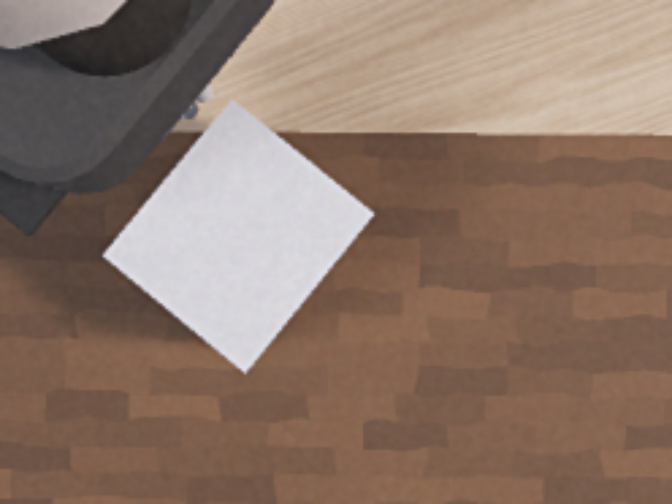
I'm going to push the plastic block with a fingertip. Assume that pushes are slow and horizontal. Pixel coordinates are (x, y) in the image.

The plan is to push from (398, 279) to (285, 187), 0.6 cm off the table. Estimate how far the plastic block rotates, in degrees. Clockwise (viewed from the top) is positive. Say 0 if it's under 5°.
-21

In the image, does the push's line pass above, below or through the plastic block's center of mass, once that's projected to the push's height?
Above it

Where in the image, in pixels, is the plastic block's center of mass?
(245, 237)
